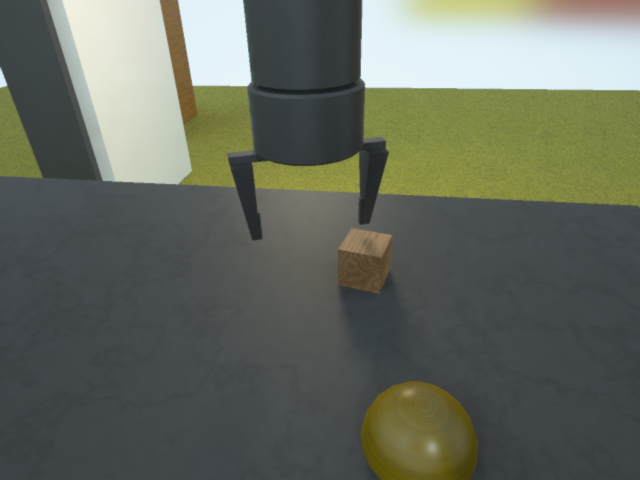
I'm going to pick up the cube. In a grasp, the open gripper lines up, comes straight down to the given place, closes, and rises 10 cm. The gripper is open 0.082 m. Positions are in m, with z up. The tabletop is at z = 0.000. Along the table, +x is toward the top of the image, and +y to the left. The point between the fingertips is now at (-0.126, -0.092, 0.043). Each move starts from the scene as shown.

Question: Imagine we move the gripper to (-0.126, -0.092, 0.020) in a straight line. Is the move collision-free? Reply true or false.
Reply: false

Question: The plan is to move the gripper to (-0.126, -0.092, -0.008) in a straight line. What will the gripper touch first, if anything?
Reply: The cube

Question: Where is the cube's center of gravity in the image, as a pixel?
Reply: (365, 260)

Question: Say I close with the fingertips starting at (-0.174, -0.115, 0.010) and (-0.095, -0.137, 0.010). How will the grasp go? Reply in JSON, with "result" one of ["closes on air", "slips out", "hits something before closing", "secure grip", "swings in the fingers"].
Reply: {"result": "secure grip"}

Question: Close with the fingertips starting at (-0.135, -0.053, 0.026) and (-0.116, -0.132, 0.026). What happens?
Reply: A finger hits the cube on the way in.

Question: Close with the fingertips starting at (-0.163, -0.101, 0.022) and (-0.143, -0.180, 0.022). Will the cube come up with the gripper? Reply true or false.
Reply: false
